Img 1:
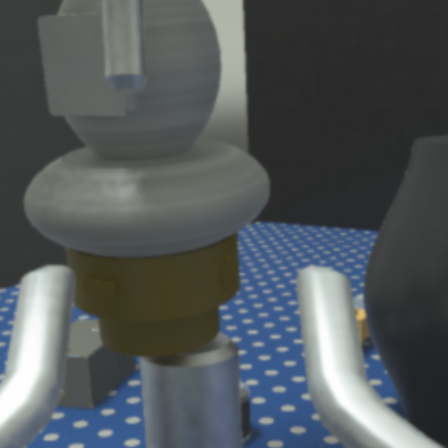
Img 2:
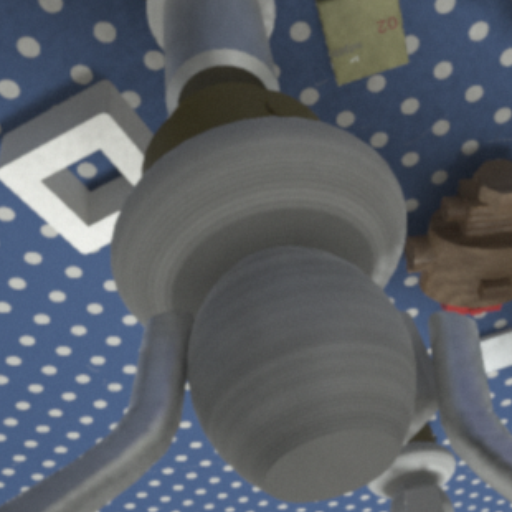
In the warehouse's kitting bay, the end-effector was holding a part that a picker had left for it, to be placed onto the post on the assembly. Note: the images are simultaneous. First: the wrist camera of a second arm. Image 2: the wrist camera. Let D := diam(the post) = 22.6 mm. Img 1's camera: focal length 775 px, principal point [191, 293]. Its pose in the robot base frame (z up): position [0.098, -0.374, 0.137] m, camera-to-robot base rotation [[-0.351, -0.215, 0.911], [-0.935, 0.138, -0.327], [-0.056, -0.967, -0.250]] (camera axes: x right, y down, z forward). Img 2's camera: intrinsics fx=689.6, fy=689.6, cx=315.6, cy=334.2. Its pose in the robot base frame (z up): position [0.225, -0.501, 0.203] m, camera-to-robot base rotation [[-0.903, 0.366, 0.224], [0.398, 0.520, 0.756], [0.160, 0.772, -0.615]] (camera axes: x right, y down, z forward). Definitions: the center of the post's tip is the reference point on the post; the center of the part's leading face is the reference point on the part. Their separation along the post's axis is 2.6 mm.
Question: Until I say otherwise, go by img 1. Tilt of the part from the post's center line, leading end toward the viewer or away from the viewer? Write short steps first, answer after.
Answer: If it were straight, the part would be seen about 73° from end-on
It's seen about 67° from end-on
Its tail end leans 73 - 67 = 6° toward the viewer, so its leading end points away from the viewer
Answer: away
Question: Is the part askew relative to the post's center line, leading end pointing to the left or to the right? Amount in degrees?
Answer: right, 1 degree
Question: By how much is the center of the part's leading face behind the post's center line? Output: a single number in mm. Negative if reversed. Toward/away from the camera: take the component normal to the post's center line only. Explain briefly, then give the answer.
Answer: Img 1: leading end at [160, 331], post at [188, 341]
Img 2: leading end at [229, 143], post at [225, 108]
Let g be the gap along the axis, d the offset away from img 1's camera, and s the offset to the right in img 1
s ≈ -6.2 mm
In img 1 it looks 2.6 mm out along the axis: 0.95 g + 0.31 d + 0.01 s = 2.6
In img 2 it looks -0.1 mm across the axis (right is positive): -1.0 d - 0.08 s = -0.1
Solving: g = 2.6 mm, d = 0.6 mm
Answer: 0.6
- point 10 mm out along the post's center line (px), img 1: [185, 298]
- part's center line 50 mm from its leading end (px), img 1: [139, 106]
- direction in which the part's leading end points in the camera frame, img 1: [0.07, 0.93, 0.35]
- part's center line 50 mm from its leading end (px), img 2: [288, 330]
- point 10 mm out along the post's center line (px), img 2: [229, 139]
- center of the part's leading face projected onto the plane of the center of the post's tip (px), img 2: [228, 135]
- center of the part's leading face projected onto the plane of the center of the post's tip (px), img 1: [161, 342]
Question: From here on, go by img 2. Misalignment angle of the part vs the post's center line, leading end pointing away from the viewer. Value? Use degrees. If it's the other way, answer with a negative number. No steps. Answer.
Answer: -1
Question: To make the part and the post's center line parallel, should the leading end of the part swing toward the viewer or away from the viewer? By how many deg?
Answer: away, 1 degree
